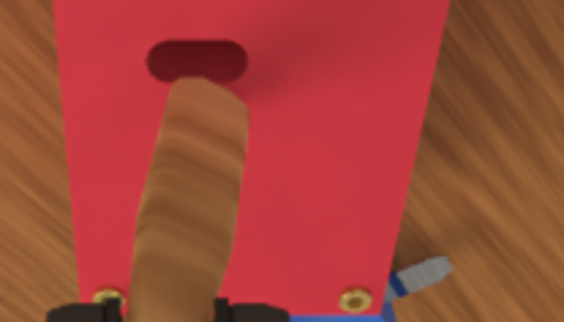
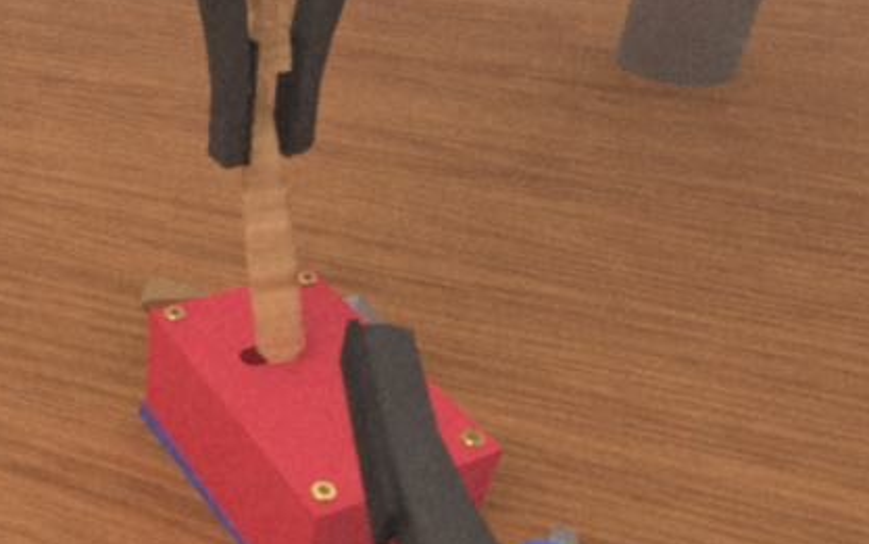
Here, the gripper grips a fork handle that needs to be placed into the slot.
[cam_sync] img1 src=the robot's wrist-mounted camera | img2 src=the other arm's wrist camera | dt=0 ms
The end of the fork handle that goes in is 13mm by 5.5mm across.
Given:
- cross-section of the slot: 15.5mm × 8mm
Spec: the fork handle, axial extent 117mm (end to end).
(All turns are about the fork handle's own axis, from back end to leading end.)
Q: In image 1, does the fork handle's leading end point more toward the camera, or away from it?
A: away

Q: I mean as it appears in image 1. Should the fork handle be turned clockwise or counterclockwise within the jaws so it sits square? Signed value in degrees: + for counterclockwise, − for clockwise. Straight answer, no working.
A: 24.9

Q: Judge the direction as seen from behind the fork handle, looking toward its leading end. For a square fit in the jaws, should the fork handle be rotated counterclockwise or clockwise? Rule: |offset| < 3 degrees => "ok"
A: counterclockwise
